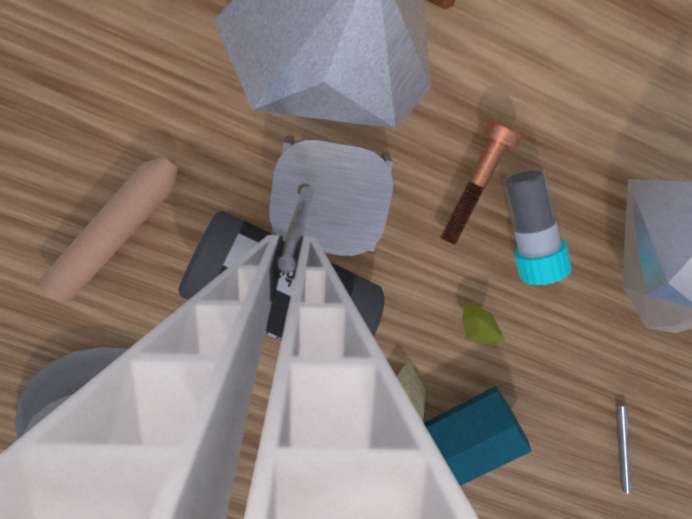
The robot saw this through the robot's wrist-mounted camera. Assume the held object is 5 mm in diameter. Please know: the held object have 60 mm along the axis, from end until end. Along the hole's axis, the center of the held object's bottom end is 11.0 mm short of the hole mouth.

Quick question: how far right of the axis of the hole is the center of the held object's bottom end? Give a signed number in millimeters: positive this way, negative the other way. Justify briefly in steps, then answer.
Tip at [307, 192], hole at [304, 191]
Gap along the axis ≈ 11.0 mm
Pushed straight in, it lands at [308, 185]
Its miss has a component of 4.1 px right
Scale that way ≈ 2.53 px/mm
Offset = 4.1 / 2.53 = 1.6 mm
So: 1.6
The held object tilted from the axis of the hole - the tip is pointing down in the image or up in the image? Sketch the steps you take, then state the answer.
Tip at [307, 192]
50 mm back along its center line: [291, 248]
If it were straight, that would be at [298, 237]
The difference has a component of 11.0 px down in the image
At about 3.24 px/mm, that's 11.0 / 3.24 = 3.4 mm
Its back end leans asin(3.4 / 50) = 4° that way, so its tip points up in the image
So: up
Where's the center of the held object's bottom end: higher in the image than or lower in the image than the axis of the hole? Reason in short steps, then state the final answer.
Tip at [307, 192], hole at [304, 191]
Gap along the axis ≈ 11.0 mm
Pushed straight in, it lands at [308, 185]
Its miss has a component of 5.8 px up in the image
Scale that way ≈ 2.47 px/mm
Offset = 5.8 / 2.47 = 2.3 mm
So: higher
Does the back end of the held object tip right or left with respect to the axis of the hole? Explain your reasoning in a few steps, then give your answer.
Tip at [307, 192]
50 mm back along its center line: [291, 248]
If it were straight, that would be at [298, 237]
The difference has a component of 8.4 px left
At about 3.45 px/mm, that's 8.4 / 3.45 = 2.4 mm
Its back end leans asin(2.4 / 50) = 3° that way, so its tip points right
So: left
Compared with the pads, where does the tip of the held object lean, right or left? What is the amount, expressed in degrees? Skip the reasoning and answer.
right, 3°
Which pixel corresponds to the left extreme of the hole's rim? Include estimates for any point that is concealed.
[298, 191]
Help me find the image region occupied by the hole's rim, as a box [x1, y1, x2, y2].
[298, 184, 311, 197]
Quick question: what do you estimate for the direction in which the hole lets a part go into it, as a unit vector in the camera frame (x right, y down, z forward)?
[-0.02, -0.38, 0.93]
